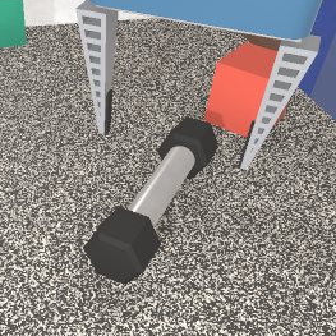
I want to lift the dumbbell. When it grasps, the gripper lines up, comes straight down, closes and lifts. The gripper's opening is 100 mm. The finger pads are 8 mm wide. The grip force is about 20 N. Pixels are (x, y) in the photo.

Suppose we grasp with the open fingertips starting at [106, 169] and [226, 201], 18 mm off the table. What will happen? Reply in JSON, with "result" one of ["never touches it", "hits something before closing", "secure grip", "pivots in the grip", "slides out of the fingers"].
{"result": "secure grip"}
